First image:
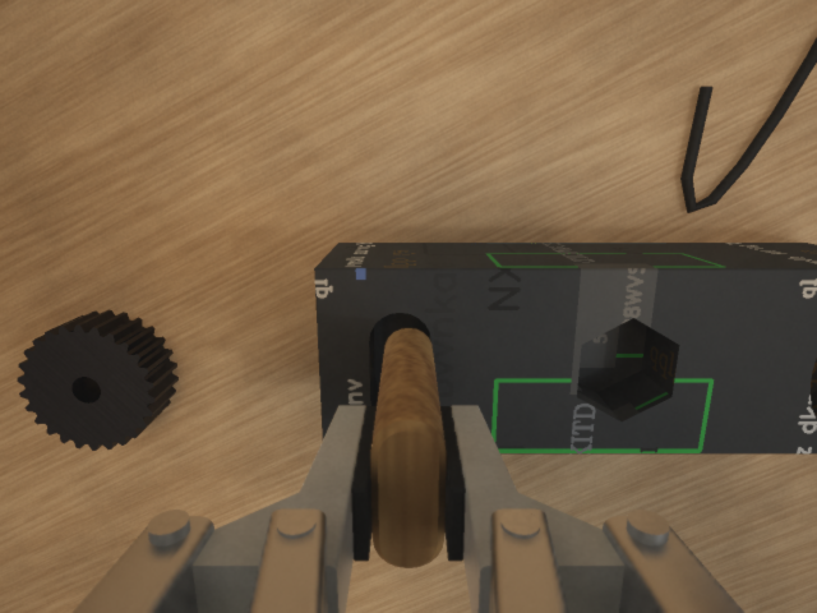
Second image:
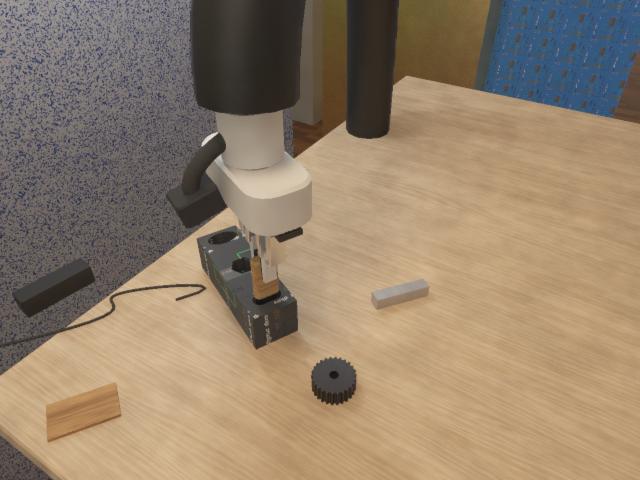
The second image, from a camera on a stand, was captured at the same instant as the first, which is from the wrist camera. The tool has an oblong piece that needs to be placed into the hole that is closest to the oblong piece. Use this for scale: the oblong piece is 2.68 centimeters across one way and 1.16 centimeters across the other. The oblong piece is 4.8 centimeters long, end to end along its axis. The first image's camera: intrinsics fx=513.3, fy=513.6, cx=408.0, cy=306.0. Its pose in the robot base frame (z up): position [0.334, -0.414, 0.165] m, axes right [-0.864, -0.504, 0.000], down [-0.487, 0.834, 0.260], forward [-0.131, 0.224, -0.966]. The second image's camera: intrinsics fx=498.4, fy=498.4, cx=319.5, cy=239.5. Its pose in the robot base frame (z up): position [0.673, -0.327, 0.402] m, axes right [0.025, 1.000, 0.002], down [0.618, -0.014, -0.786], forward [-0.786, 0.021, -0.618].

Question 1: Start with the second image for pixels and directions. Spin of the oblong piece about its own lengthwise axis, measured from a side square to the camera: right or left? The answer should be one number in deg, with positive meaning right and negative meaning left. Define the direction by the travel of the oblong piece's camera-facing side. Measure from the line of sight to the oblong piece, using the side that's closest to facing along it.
+23

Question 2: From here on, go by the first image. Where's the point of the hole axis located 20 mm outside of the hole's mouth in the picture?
(398, 407)

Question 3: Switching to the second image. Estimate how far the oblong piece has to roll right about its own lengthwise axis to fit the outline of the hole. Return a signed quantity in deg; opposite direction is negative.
0

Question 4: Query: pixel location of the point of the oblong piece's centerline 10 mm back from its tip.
(265, 286)

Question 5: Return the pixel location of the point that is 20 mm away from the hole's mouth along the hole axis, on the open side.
(265, 282)

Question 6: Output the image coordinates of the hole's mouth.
(267, 296)

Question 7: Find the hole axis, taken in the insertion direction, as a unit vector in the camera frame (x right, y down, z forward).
[0.00, 0.79, 0.62]

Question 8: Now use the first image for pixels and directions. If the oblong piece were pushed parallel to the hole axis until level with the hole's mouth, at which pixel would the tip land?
(408, 374)

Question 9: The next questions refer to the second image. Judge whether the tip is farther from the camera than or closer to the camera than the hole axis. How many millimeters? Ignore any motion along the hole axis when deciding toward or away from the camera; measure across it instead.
farther, 2.2 mm

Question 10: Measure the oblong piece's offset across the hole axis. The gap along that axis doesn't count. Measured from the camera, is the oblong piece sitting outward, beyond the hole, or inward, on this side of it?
Outward

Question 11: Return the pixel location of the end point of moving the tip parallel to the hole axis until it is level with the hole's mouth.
(266, 295)

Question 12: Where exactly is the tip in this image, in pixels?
(266, 293)

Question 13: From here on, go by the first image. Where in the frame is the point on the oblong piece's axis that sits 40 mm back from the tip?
(408, 471)

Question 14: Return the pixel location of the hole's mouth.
(400, 371)

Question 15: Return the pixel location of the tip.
(408, 378)
